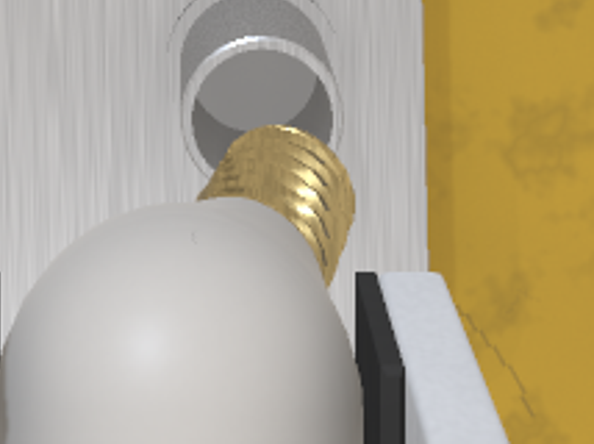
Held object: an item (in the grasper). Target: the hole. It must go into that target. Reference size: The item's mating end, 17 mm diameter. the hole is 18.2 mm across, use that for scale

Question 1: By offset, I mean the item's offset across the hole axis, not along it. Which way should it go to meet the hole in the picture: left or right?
Left
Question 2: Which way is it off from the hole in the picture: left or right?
Right
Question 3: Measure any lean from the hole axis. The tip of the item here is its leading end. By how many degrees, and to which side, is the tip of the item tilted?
21° to the right
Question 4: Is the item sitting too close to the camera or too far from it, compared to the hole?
Too far
